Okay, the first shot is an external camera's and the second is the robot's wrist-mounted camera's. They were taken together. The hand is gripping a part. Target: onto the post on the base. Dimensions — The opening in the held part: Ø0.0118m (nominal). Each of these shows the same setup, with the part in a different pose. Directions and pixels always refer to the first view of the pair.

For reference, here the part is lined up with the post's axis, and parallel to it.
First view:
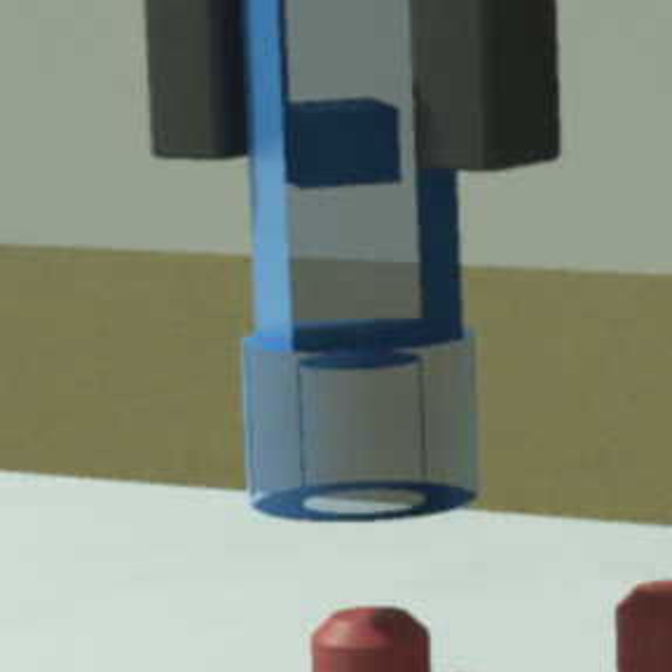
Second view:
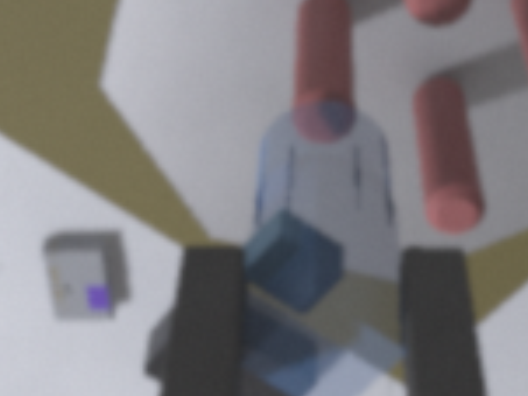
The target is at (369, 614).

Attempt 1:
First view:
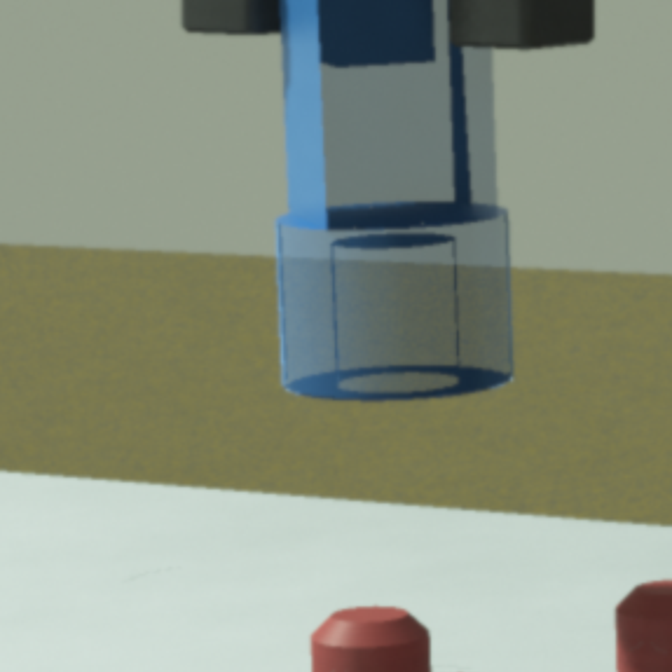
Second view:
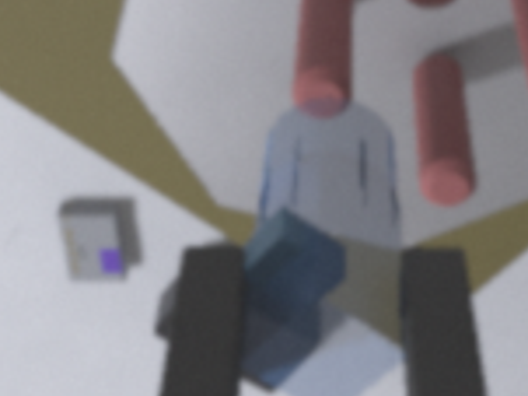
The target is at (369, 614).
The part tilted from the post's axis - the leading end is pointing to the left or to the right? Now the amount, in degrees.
0°
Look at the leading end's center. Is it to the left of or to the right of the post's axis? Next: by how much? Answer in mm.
right, 4 mm
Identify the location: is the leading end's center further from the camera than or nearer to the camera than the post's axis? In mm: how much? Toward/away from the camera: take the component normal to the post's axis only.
further, 1 mm

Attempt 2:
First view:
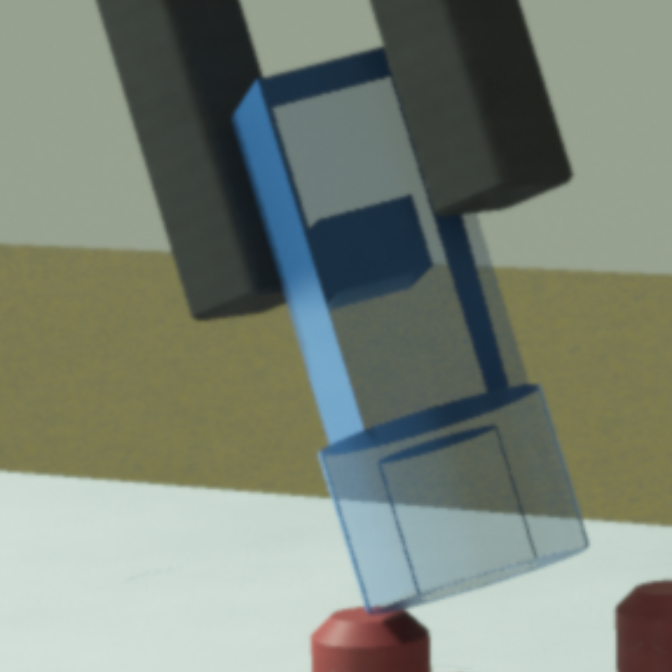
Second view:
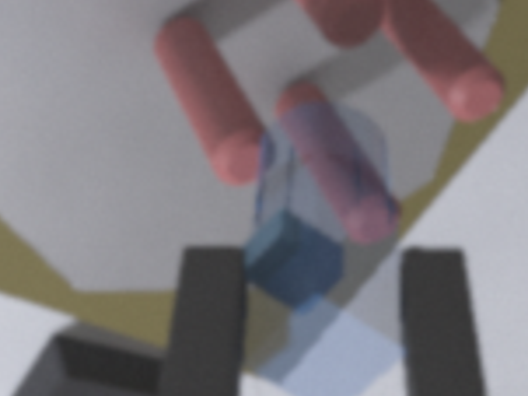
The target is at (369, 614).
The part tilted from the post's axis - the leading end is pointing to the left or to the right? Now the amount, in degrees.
right, 15°
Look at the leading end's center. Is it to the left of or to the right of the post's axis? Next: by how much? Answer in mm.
right, 11 mm
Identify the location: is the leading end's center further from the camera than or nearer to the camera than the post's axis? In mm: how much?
nearer, 6 mm
